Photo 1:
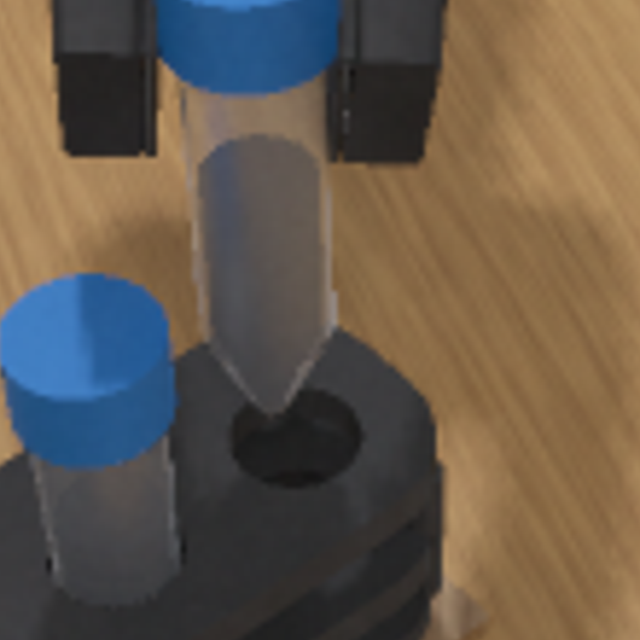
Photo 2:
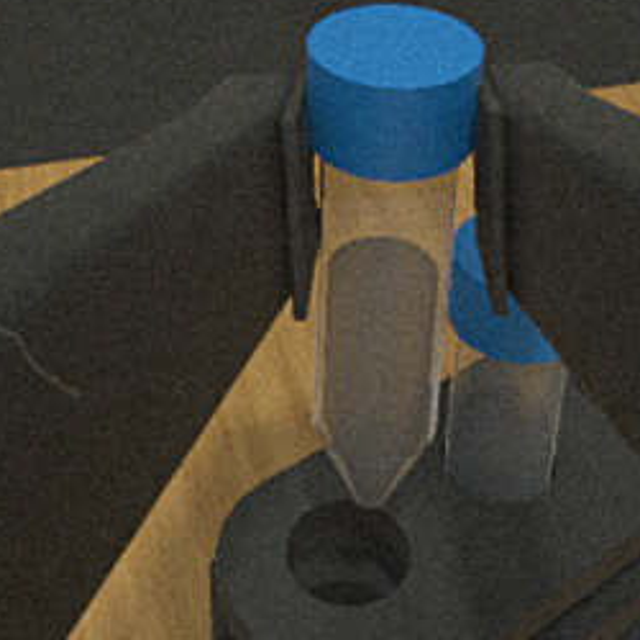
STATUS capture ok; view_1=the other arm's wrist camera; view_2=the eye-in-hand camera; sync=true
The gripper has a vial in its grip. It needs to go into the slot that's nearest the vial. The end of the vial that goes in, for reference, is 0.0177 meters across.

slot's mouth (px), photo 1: (295, 436)
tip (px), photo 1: (271, 402)
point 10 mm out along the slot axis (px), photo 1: (293, 388)
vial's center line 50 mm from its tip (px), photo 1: (255, 127)
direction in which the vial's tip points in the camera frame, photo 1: [0.07, 0.58, 0.81]
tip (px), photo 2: (369, 496)
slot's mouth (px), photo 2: (348, 550)
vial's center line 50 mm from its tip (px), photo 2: (385, 223)
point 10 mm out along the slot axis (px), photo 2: (350, 504)
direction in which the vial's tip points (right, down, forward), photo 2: [-0.02, 0.89, 0.45]
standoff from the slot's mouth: 9 mm
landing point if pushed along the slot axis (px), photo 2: (367, 540)
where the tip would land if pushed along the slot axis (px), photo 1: (274, 447)

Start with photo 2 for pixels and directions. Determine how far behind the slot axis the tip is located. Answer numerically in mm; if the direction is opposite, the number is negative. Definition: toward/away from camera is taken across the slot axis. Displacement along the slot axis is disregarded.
2

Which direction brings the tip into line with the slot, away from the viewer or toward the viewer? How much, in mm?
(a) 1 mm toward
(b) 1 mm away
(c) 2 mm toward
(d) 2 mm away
c

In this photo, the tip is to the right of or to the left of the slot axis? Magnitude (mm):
right, 3 mm

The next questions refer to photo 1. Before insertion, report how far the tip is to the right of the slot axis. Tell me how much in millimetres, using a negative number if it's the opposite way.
-3

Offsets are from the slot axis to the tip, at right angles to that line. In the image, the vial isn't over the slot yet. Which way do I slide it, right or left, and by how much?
Right, 3 mm
